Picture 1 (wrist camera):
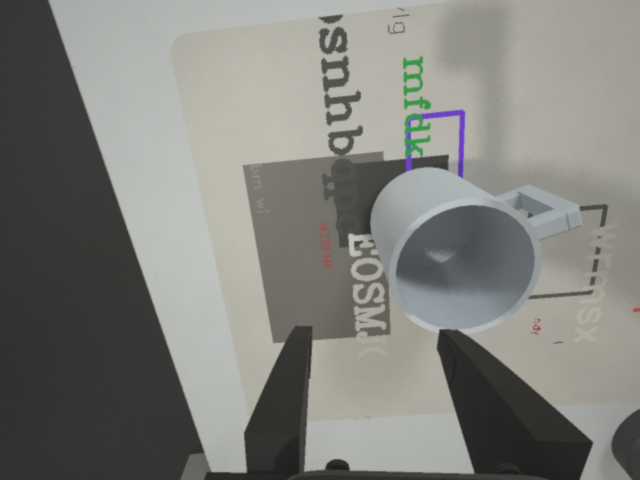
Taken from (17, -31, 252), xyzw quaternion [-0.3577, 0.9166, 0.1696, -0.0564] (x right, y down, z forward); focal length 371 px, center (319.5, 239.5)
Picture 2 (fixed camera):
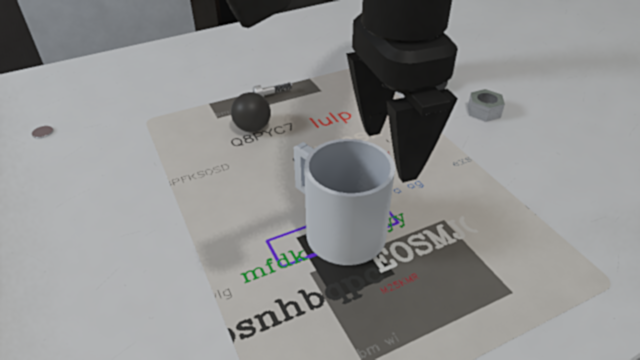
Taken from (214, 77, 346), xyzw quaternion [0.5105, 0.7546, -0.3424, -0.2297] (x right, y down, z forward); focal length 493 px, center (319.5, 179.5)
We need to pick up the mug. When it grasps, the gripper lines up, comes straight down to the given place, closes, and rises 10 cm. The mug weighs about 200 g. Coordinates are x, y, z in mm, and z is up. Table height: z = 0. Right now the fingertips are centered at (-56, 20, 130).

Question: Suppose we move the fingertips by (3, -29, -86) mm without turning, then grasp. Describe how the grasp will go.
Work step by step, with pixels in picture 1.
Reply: Open fingertips: (347, 216) and (430, 217)
Their height above the table: 44 mm
Way in: clear.
The fingers overlap it by 40 mm from their tips.
Width at the pads: 12 mm
Once gripped, the pads press on it about 5° from head-on.
Weight: about 200 g
Center of mass: (447, 234), 40 mm horizontally from the middle of where it's gripped
The pads can hold that.
Answer: It's held firmly, and lifts cleanly.

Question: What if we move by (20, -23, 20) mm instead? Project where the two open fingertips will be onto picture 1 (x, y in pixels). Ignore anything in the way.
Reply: (313, 291) and (470, 294)

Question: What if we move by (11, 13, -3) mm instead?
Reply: (271, 336) and (393, 339)
